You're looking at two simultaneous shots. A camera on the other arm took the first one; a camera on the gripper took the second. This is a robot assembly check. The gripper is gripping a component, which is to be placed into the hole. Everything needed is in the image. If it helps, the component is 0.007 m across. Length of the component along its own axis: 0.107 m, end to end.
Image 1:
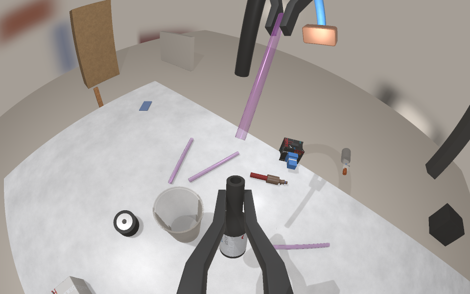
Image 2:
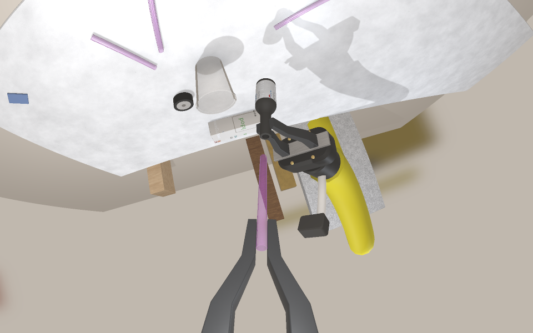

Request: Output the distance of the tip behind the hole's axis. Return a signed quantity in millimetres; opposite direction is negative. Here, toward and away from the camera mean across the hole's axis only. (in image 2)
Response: -5.7

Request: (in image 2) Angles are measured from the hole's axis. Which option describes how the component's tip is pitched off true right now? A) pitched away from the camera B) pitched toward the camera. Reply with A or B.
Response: A

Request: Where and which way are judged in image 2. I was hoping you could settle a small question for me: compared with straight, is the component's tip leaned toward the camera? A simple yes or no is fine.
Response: No

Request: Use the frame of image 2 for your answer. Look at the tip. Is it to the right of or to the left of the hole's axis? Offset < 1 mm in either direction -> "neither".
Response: Left

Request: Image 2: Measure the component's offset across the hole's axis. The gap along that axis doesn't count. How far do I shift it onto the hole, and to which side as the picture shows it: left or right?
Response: 2.0 mm to the right
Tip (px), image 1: (240, 138)
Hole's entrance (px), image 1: (235, 180)
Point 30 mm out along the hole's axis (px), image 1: (237, 140)
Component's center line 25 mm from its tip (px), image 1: (252, 103)
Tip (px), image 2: (263, 157)
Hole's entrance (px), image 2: (265, 136)
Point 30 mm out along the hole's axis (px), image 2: (265, 160)
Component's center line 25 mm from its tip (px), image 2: (263, 171)
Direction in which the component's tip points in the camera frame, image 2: [0.00, -0.55, 0.84]
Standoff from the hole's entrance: 29.1 mm
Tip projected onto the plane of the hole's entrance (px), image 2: (263, 133)
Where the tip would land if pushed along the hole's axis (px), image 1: (238, 175)

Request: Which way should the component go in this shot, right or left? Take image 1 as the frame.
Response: It should go left.

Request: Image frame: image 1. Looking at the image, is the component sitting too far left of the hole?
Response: No
